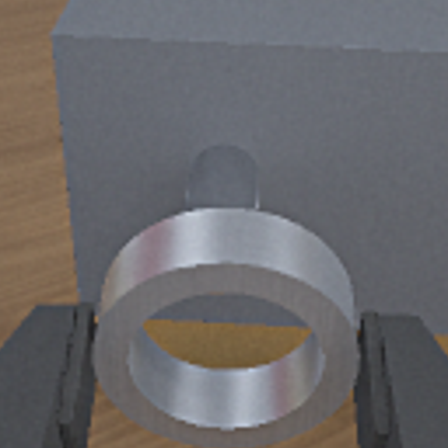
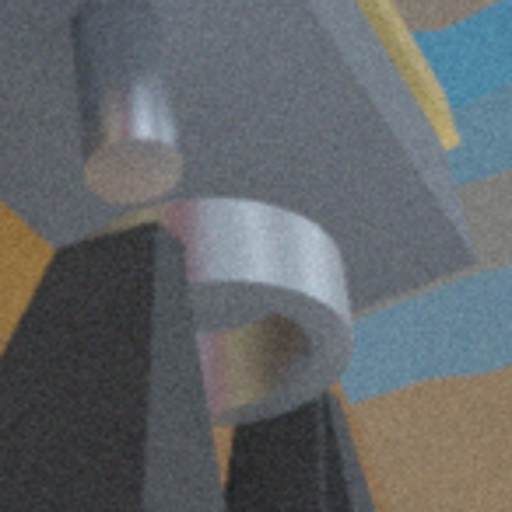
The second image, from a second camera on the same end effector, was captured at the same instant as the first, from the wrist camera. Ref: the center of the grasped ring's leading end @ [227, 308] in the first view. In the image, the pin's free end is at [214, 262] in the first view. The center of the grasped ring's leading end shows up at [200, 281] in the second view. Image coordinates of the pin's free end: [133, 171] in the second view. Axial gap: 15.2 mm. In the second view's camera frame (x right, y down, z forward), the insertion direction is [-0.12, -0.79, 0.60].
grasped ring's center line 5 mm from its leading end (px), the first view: [226, 338]
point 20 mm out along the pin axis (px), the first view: [202, 365]
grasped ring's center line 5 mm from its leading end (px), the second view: [203, 324]
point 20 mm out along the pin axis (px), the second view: [152, 326]
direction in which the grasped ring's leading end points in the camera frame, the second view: [-0.07, -0.84, 0.54]
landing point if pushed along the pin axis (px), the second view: [182, 166]
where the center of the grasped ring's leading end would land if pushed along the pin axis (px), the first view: [234, 233]
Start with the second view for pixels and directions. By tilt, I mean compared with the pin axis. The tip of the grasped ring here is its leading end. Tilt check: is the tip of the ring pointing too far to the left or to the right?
right
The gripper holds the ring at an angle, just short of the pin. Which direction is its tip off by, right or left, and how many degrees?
Right, 3 degrees
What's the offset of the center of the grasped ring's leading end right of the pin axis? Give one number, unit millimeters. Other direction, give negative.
5
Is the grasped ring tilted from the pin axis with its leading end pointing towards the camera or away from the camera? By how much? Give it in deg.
towards, 4 degrees
